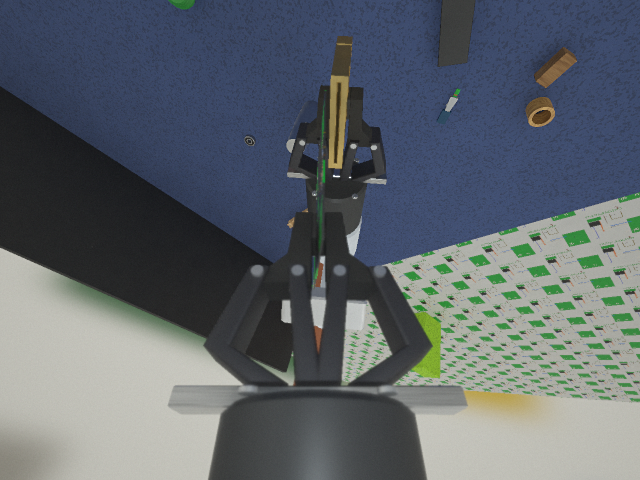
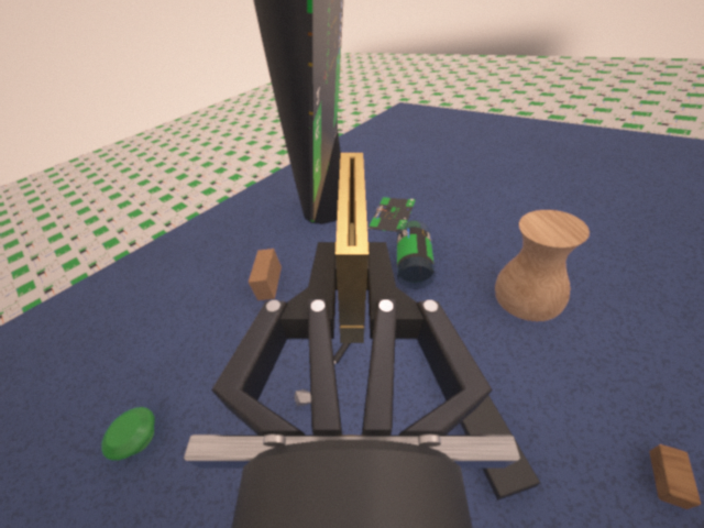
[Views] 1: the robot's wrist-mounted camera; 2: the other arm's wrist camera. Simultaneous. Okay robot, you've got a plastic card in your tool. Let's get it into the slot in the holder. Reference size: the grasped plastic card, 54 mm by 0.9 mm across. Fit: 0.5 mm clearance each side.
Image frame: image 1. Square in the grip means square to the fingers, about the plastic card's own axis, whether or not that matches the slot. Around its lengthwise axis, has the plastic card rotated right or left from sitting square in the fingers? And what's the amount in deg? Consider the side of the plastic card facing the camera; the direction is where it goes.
right, 4°
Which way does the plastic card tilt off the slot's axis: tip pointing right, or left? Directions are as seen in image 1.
left
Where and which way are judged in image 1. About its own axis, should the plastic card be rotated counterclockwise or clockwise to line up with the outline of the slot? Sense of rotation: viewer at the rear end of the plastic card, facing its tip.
counterclockwise
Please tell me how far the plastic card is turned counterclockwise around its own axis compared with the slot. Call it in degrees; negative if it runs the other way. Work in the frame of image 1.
-5
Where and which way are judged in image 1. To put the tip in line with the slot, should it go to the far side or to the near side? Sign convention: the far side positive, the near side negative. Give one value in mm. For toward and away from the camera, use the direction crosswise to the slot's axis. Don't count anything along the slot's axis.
1.2
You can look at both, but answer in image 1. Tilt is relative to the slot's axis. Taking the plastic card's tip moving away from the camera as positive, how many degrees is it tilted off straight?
-4°
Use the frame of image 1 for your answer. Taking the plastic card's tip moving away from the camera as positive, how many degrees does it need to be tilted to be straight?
4°
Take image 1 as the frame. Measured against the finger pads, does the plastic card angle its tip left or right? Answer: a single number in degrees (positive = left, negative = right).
-1
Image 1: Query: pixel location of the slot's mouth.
(337, 128)
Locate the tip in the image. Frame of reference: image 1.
(321, 133)
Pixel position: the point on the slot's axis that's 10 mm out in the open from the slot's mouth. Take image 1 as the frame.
(335, 139)
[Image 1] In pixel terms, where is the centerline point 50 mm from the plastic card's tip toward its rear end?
(319, 202)
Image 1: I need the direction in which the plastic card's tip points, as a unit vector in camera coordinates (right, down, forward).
[0.02, -0.87, 0.49]
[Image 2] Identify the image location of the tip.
(326, 168)
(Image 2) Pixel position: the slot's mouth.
(351, 193)
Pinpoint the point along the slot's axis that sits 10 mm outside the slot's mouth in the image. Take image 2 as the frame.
(351, 167)
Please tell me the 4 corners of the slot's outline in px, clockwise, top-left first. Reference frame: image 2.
(349, 157), (354, 157), (355, 244), (348, 244)
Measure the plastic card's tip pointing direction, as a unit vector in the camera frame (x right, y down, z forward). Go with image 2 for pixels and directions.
[-0.09, 0.64, 0.76]
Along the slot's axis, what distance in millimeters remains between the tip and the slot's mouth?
8.3 mm
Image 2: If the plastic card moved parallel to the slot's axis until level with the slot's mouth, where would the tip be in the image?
(327, 189)
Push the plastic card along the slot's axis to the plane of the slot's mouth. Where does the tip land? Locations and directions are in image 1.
(322, 124)
